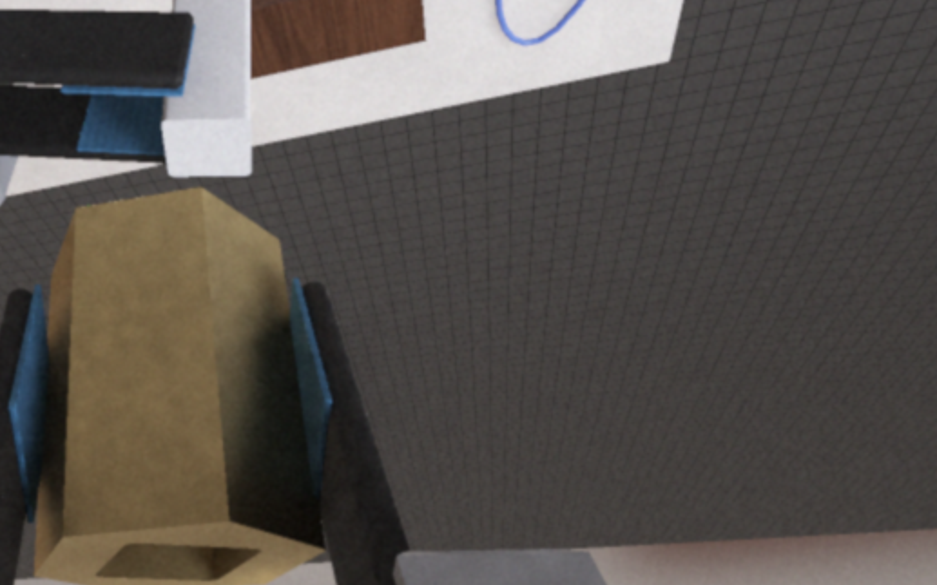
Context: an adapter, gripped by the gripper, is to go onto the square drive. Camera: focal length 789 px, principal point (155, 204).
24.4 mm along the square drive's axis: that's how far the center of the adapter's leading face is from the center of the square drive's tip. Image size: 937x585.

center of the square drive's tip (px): (207, 148)
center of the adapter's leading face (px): (162, 255)
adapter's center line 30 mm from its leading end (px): (173, 506)
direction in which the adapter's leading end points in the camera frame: [-0.03, -0.80, 0.61]
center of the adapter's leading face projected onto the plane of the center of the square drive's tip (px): (173, 111)
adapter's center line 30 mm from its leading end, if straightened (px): (143, 506)

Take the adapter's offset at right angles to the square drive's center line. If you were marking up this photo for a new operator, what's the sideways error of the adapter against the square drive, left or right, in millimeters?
Left, 5.3 mm

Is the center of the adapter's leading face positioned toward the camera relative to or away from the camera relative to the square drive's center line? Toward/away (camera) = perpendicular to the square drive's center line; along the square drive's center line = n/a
toward

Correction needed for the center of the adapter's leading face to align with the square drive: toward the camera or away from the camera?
away

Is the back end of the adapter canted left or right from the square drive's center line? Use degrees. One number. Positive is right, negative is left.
6

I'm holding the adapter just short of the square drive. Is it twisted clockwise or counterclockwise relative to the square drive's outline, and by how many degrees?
Clockwise, 23 degrees.
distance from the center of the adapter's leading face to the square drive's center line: 9.3 mm
